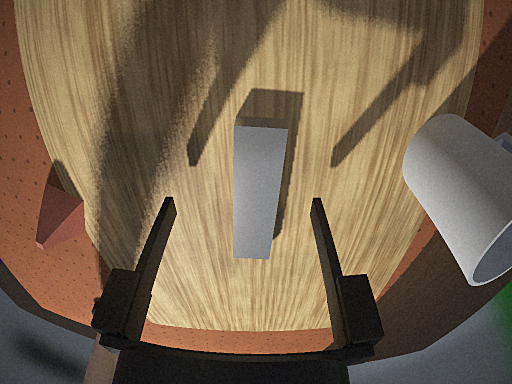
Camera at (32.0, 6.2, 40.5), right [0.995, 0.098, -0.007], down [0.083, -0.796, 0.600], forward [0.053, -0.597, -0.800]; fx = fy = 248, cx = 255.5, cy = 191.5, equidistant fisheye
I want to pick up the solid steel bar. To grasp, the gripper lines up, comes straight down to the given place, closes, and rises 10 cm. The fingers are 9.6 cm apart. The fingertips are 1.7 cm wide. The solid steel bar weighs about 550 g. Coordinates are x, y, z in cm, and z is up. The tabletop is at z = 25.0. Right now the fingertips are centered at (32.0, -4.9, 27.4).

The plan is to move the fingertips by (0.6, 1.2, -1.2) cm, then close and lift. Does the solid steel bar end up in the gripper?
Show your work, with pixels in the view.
Open fingertips: (186, 181) and (319, 182)
Their height above the table: 1.2 cm
Way in: clear.
The fingers overlap it by 0.6 cm from their tips.
Width at the pads: 3.2 cm
Once gripped, the pads press on it head-on.
Weight: about 550 g
Center of mass: (255, 199), 1.8 cm horizontally from the middle of where it's gripped
The pads can hold that.
Answer: Yes

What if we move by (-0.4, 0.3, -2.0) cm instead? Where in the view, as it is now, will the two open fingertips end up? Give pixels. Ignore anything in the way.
(176, 184) and (301, 185)

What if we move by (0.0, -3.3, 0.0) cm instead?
(180, 235) and (300, 237)

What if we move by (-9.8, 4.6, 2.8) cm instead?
(29, 163) and (147, 155)
